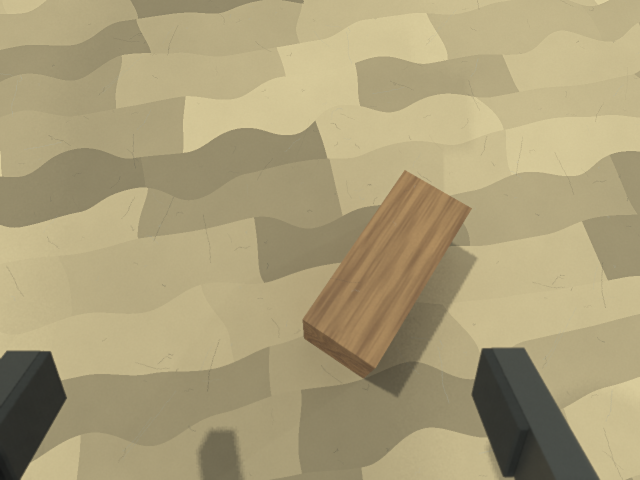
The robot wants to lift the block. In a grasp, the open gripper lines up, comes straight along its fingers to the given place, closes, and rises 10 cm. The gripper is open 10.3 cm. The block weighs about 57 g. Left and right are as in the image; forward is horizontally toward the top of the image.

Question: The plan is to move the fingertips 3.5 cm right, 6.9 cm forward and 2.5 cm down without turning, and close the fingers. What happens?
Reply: The fingers miss it, and close on air.
